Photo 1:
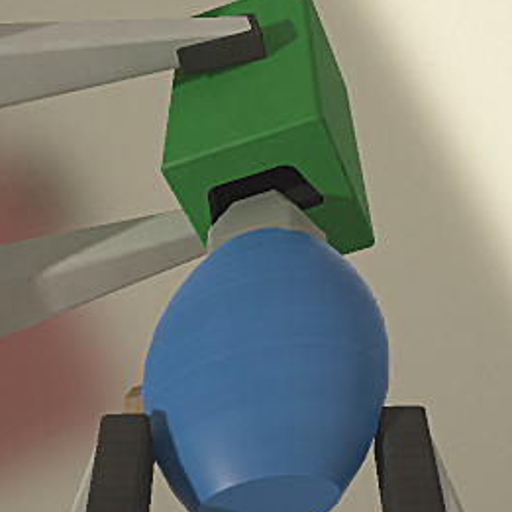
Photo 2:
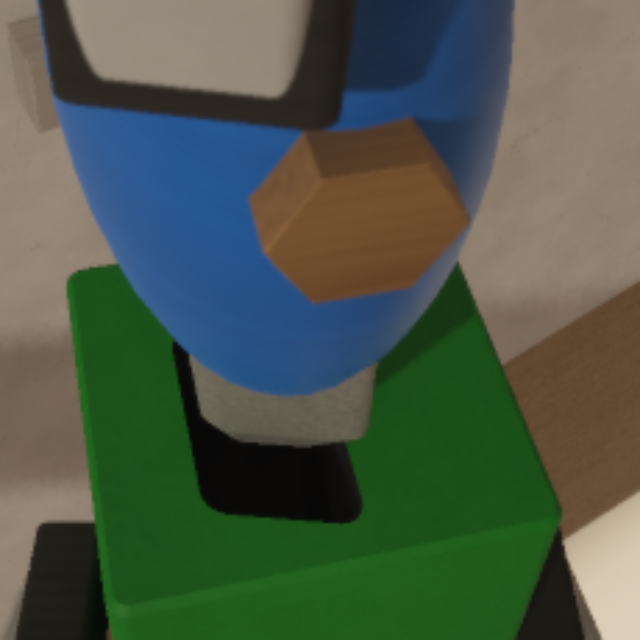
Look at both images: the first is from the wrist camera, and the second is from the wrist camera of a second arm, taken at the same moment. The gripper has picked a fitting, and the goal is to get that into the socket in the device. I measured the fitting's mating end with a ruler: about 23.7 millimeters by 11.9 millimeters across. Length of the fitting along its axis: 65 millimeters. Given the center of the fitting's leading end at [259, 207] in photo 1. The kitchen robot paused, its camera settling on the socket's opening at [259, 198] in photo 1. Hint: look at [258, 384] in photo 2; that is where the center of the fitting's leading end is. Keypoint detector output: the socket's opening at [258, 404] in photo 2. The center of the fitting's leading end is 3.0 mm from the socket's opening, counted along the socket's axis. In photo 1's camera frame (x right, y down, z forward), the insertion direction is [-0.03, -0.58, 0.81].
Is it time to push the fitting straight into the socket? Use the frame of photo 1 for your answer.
Yes. It's lined up and straight, so push it straight in.
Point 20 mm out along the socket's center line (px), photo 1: [260, 266]
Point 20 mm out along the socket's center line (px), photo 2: [260, 251]
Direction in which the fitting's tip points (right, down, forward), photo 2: [-0.04, 0.70, 0.71]
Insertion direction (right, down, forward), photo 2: [-0.04, 0.70, 0.71]
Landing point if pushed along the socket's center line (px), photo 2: [258, 404]
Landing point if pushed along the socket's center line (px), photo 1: [259, 198]
